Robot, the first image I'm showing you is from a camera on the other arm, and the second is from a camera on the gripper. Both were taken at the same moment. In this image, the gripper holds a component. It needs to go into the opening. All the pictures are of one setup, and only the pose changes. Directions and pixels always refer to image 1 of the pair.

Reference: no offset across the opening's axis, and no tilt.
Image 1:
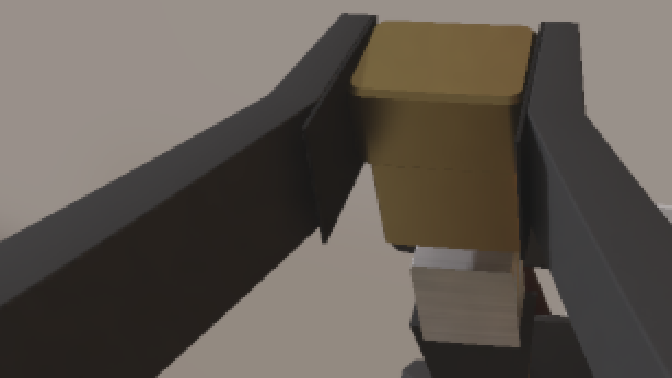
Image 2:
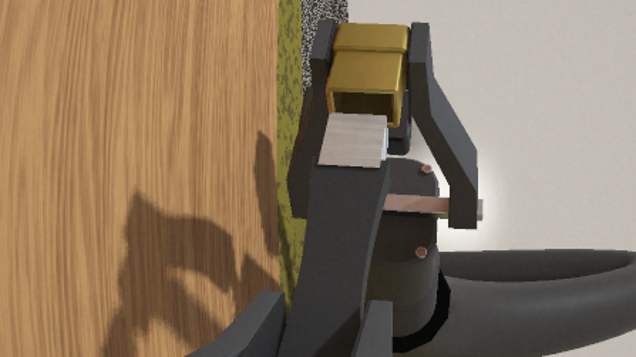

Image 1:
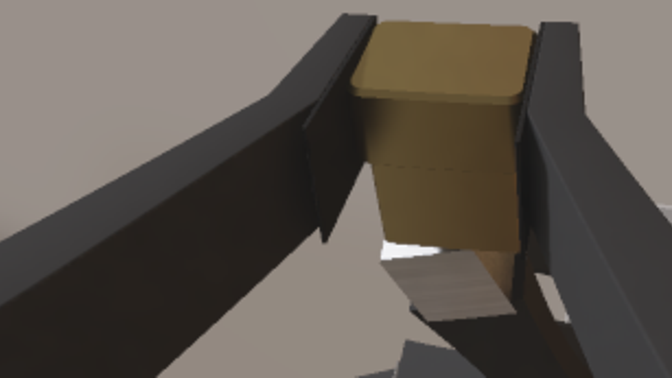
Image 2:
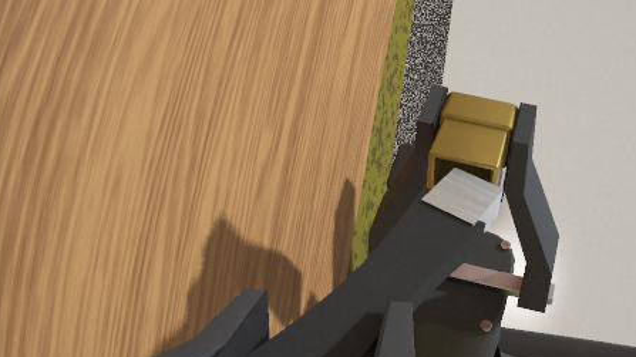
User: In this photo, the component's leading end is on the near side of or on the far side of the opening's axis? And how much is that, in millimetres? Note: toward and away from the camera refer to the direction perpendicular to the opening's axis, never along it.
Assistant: 1.9 mm to the far side
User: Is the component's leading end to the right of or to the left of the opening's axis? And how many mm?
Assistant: 5.2 mm left
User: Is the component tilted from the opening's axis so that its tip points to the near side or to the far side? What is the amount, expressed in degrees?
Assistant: 4° to the near side
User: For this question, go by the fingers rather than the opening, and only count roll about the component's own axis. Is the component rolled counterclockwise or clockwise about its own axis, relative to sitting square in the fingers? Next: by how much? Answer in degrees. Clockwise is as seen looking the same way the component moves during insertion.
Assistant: 4° clockwise
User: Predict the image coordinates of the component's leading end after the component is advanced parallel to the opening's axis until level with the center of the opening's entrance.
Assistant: (426, 210)
